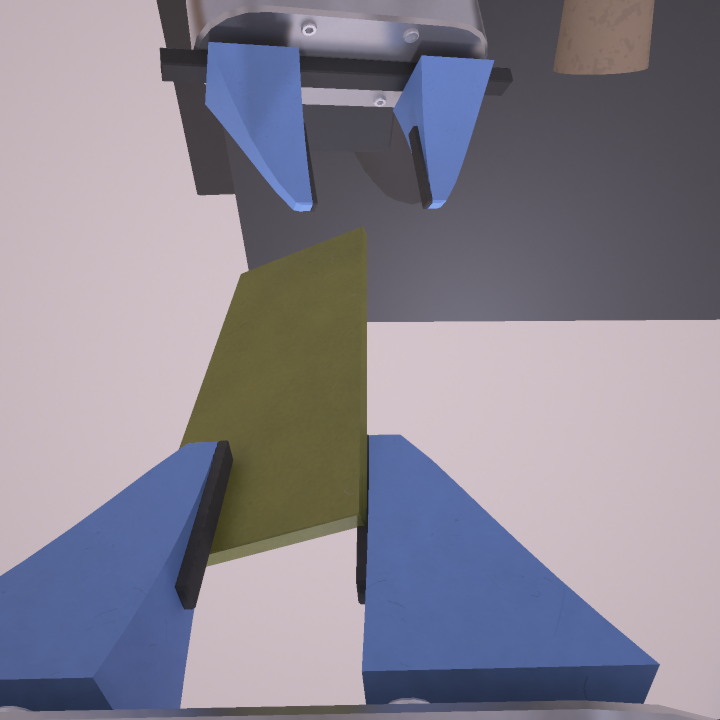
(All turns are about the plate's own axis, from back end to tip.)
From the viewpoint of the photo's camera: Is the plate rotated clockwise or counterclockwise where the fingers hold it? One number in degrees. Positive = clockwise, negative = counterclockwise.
-19
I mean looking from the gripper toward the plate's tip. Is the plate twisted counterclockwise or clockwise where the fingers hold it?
Counterclockwise
